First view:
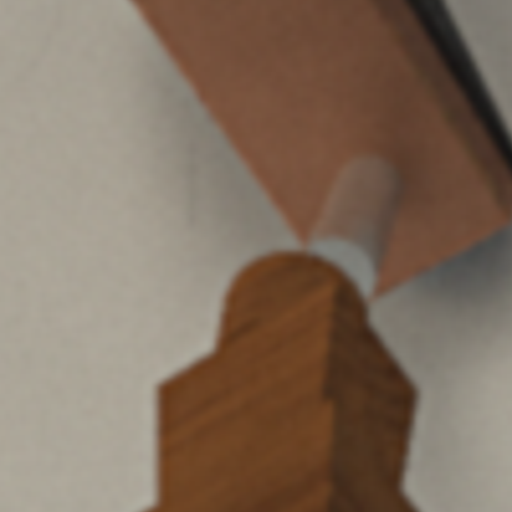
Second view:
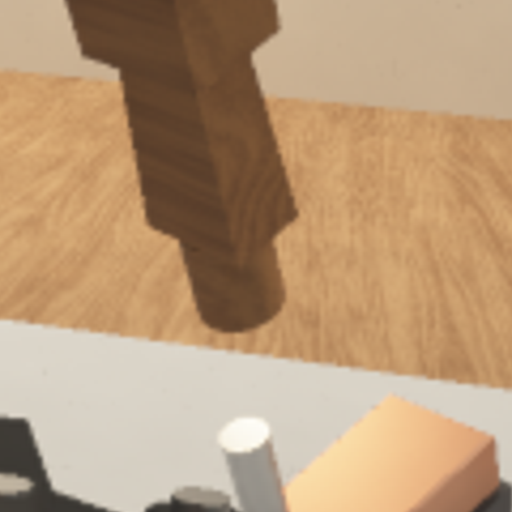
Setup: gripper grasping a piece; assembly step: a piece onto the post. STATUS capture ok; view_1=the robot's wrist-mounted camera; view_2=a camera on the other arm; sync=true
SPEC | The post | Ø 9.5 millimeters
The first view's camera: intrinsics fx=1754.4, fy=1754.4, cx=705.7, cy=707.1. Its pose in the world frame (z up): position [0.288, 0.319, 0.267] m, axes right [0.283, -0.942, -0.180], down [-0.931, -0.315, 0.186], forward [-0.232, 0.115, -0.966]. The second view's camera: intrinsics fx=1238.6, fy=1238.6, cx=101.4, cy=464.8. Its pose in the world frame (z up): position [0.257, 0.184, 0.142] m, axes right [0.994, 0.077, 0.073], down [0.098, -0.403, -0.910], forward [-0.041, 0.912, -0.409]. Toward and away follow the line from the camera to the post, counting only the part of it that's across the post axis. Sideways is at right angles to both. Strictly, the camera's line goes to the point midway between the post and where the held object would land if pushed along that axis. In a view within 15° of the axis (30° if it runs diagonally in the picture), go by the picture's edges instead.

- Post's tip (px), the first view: [337, 275]
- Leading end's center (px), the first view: [296, 319]
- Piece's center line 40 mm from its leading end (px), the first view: [280, 486]
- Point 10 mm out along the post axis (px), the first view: [325, 305]
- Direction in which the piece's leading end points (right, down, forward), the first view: [-0.15, -0.56, 0.81]
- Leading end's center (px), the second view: [241, 303]
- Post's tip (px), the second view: [243, 434]
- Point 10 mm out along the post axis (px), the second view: [233, 395]
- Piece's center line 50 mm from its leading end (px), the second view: [181, 53]
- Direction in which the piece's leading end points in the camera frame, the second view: [0.26, 0.64, 0.72]
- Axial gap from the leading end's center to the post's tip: 29.0 mm
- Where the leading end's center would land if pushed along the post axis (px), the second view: [272, 425]
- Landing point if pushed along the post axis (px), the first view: [333, 230]
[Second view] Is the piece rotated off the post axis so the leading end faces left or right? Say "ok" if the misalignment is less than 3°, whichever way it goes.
ok
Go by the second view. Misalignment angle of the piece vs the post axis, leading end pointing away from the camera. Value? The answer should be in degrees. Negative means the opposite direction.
7
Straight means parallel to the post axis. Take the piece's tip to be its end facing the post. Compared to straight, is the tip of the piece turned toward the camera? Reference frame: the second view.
No
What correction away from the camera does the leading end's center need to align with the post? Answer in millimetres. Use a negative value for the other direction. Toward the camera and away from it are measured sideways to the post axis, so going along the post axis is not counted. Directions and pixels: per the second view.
-0.6
